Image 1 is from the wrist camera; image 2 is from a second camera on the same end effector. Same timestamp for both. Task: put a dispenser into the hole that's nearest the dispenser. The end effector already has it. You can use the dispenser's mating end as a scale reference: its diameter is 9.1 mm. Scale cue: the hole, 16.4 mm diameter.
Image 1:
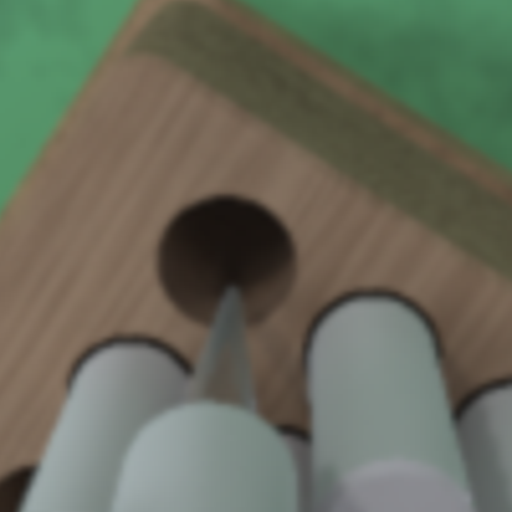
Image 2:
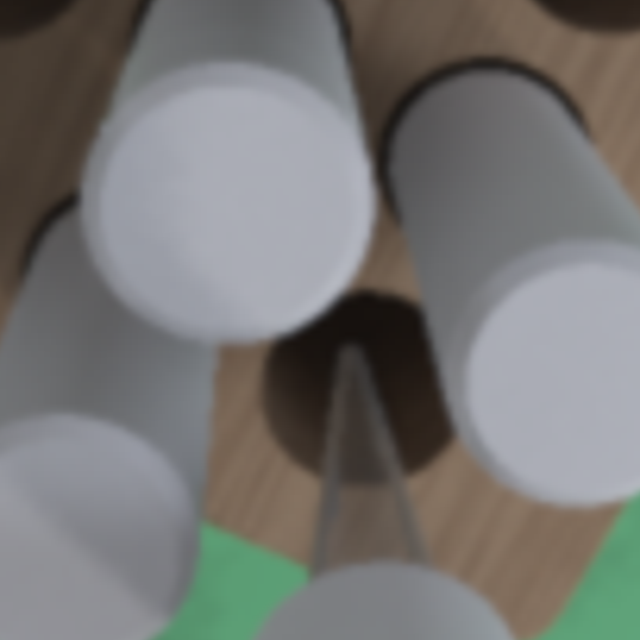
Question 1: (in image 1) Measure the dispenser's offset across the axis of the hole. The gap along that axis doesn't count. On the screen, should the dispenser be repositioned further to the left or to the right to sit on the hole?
It should be repositioned further to the left.
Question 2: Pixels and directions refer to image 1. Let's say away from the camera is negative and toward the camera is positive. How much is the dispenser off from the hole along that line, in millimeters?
-3.2 mm
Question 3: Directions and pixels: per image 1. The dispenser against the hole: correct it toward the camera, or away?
toward the camera
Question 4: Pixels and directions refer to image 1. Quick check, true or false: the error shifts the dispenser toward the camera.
False
